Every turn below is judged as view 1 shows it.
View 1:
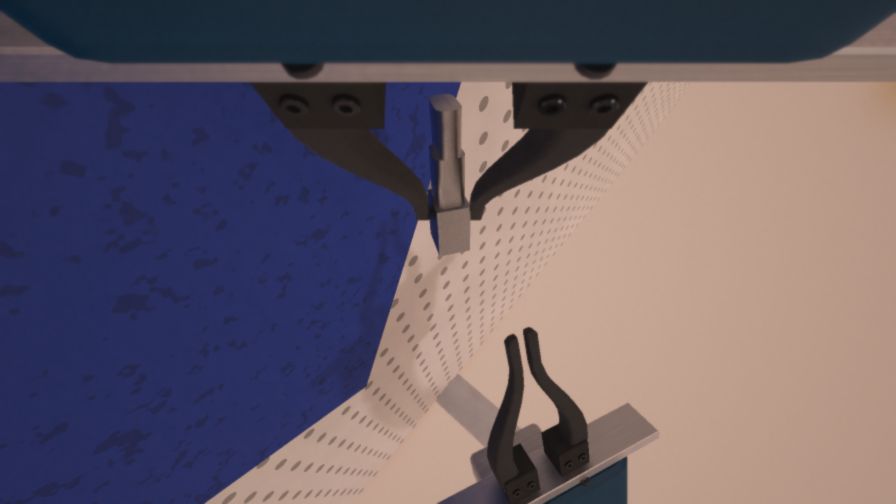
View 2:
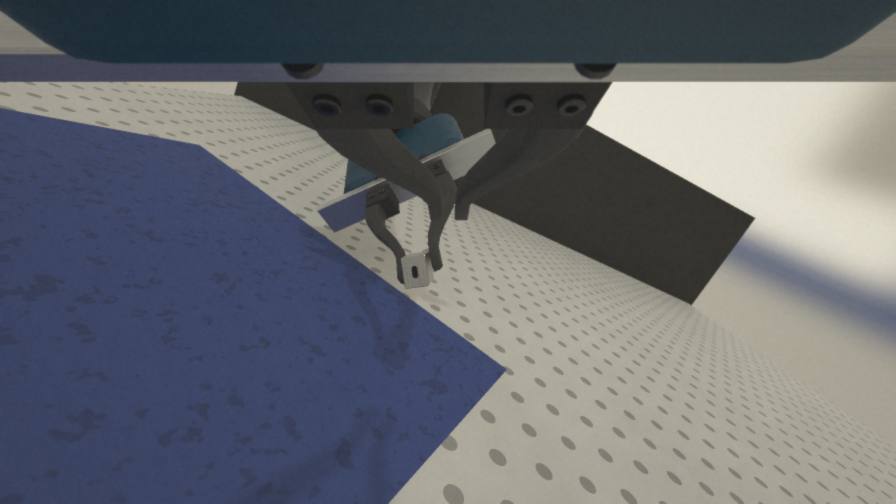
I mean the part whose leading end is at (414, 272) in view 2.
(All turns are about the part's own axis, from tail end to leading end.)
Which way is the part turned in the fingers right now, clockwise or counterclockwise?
counterclockwise
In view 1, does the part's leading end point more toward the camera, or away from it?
away
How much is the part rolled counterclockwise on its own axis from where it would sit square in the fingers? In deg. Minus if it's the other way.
+15.3
